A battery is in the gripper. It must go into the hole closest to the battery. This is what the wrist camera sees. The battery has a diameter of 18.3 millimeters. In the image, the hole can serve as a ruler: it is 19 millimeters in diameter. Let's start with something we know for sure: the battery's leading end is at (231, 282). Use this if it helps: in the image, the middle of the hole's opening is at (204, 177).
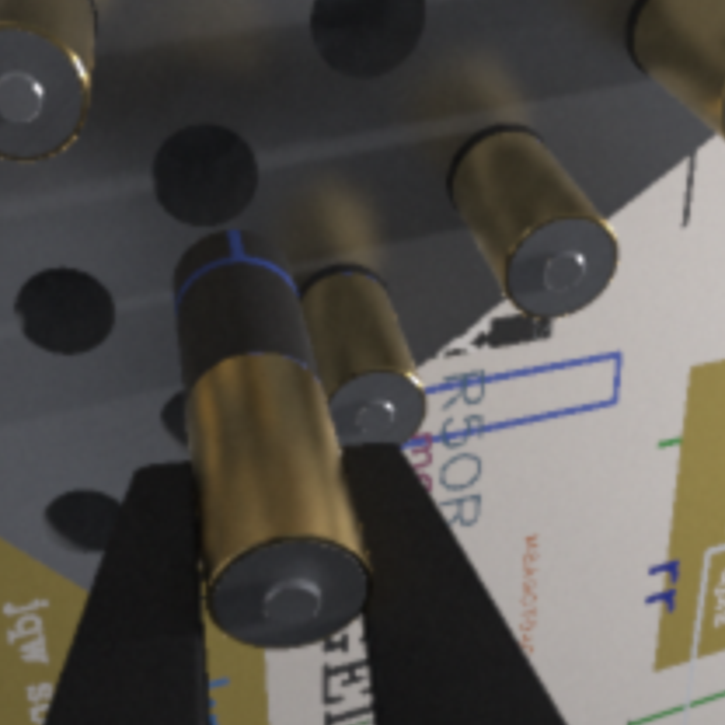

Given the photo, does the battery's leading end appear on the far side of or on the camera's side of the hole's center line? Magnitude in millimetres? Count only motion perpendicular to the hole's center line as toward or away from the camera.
far side, 2.7 mm

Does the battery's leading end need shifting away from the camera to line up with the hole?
no

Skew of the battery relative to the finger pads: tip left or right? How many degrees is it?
left, 3°

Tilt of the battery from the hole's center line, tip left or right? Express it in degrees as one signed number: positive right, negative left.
-1

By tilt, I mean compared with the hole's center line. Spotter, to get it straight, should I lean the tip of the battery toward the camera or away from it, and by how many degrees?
Away from the camera, 2°

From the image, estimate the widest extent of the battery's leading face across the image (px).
119 px

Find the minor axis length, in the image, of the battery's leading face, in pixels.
103 px

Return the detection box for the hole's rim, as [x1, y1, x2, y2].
[151, 124, 258, 226]

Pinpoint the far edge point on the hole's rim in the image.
(212, 226)

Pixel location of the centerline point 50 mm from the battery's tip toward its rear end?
(272, 502)

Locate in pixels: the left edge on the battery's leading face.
(172, 291)

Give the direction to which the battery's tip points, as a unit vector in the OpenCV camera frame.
[-0.11, -0.66, 0.74]

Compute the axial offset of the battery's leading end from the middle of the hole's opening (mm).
34.1 mm

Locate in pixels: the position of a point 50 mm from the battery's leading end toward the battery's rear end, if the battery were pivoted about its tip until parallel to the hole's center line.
(264, 490)

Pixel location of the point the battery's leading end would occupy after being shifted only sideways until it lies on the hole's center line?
(217, 268)

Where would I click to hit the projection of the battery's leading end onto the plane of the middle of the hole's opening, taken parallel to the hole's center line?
(217, 190)
